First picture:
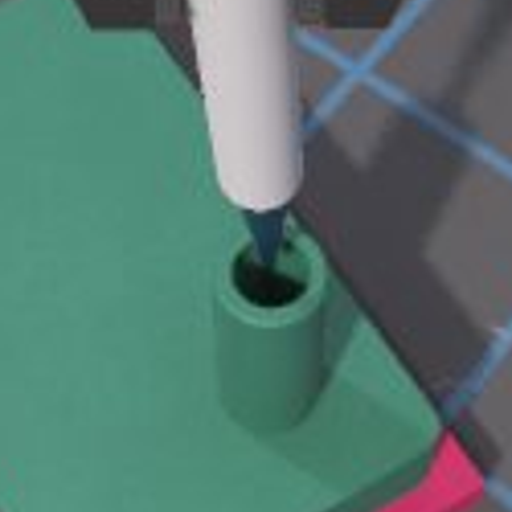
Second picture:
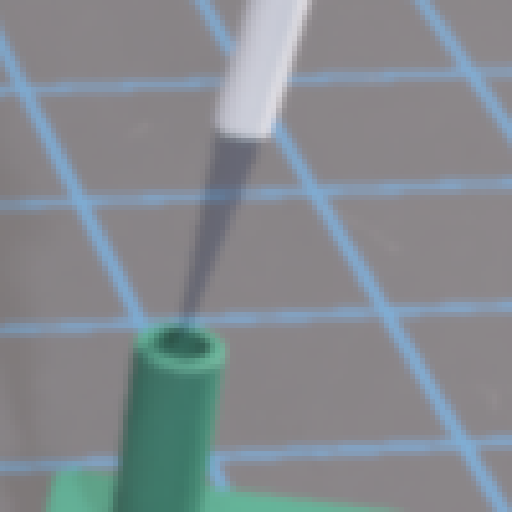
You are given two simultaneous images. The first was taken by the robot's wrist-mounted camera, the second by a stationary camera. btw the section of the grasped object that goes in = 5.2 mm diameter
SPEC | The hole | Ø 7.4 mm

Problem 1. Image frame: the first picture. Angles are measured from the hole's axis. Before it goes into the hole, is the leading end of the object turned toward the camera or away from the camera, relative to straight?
away

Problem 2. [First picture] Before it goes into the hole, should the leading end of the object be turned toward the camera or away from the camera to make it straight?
toward

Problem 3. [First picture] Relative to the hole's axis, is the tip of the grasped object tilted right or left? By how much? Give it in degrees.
Right, 2°

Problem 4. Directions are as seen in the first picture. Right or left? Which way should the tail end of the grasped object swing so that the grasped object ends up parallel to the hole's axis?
Right
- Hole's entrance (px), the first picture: x=270, y=272
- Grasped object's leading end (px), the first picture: x=270, y=264
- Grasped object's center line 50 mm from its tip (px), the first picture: x=247, y=53
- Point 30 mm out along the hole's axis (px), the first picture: x=274, y=105
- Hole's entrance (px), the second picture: x=180, y=344
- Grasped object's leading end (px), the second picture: x=182, y=333
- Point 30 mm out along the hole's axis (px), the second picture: x=213, y=112
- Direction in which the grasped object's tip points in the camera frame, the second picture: [-0.18, 0.82, 0.54]
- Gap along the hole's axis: 2 mm
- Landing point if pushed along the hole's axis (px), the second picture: x=180, y=344
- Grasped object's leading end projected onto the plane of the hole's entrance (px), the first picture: x=269, y=271

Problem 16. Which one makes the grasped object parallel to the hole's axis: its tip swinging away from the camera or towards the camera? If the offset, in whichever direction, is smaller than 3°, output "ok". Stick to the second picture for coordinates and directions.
Away

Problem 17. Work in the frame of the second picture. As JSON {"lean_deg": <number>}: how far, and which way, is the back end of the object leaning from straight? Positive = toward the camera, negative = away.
{"lean_deg": -7}
